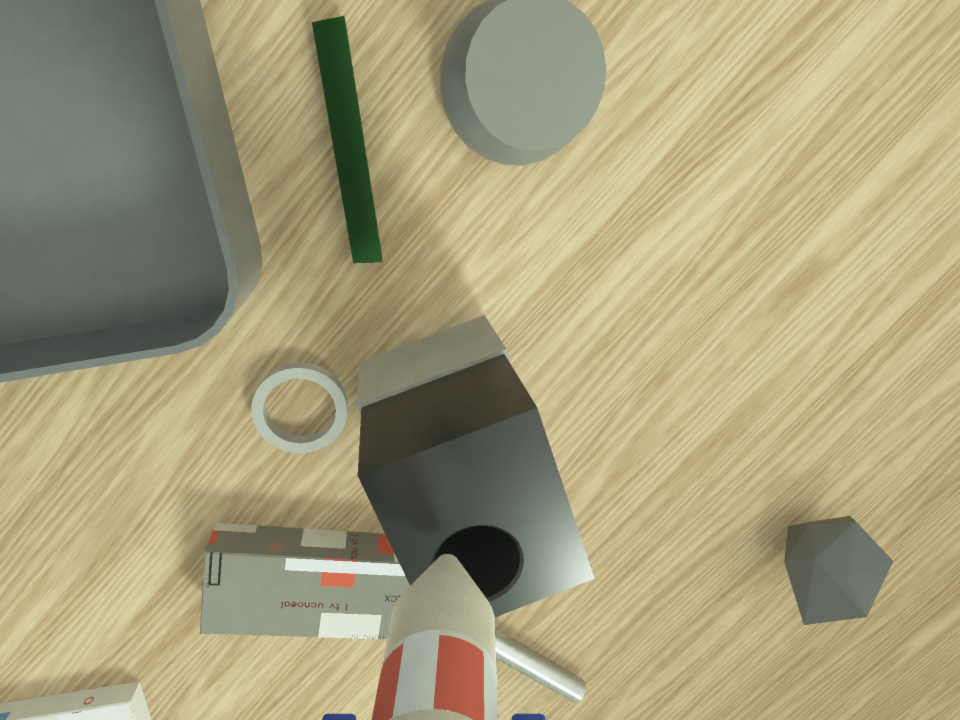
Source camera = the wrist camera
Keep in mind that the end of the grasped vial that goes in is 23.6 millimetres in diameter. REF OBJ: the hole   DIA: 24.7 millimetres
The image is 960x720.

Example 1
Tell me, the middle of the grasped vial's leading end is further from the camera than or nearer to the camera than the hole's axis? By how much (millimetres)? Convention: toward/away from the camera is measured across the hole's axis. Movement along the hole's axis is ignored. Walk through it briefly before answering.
Leading end at [447, 563], hole at [477, 565]
Gap along the axis ≈ 7.6 mm
Pushed straight in, it lands at [444, 545]
Its miss has a component of 27.0 px nearer to the camera
Scale that way ≈ 3.02 px/mm
Offset = 27.0 / 3.02 = 8.9 mm
=> 8.9 mm nearer
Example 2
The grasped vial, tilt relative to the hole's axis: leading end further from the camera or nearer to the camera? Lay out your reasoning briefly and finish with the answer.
Leading end at [447, 563]
30 mm back along its center line: [440, 651]
If it were straight, that would be at [462, 652]
The difference has a component of 4.5 px nearer to the camera
At about 3.64 px/mm, that's 4.5 / 3.64 = 1.2 mm
Its rear end leans asin(1.2 / 30) = 2° that way, so its leading end points further from the camera
=> Further
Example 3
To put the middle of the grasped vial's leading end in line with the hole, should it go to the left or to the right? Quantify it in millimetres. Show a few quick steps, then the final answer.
Leading end at [447, 563], hole at [477, 565]
Gap along the axis ≈ 7.6 mm
Pushed straight in, it lands at [444, 545]
Its miss has a component of 28.4 px to the left
Scale that way ≈ 3.65 px/mm
Offset = 28.4 / 3.65 = 7.8 mm
=> 7.8 mm right
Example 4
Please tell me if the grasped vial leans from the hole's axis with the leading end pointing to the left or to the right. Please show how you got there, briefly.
Leading end at [447, 563]
30 mm back along its center line: [440, 651]
If it were straight, that would be at [462, 652]
The difference has a component of 21.2 px to the left
At about 4.71 px/mm, that's 21.2 / 4.71 = 4.5 mm
Its rear end leans asin(4.5 / 30) = 9° that way, so its leading end points to the right
=> Right
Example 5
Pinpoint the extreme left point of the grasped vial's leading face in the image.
[436, 565]
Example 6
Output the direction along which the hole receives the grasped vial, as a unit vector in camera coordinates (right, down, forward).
[-0.16, -0.32, 0.93]
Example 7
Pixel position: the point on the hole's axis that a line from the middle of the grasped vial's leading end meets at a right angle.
[481, 583]
